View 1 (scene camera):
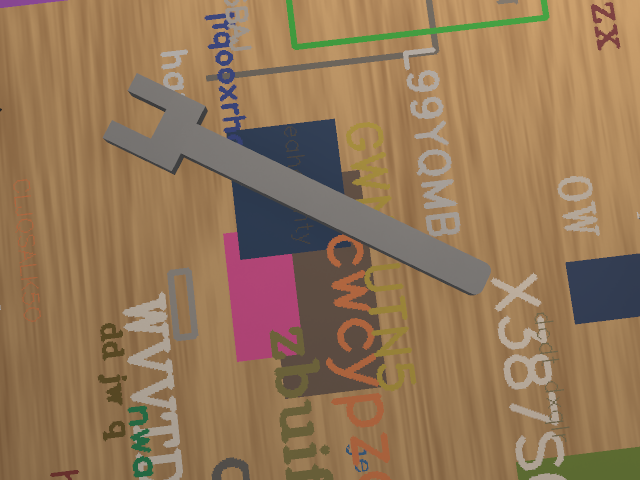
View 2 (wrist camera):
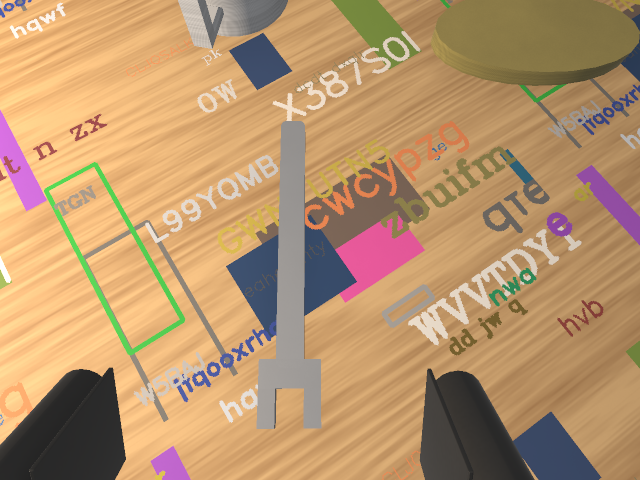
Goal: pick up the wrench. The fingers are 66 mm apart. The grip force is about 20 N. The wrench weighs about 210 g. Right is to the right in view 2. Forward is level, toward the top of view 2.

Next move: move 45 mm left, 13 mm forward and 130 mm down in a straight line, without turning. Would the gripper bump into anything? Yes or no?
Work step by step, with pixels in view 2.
Path of the gripper's tip: (271, 415) to (206, 374)
Height above the table: 154 mm to 23 mm
Nothing is in the way.
Answer: No
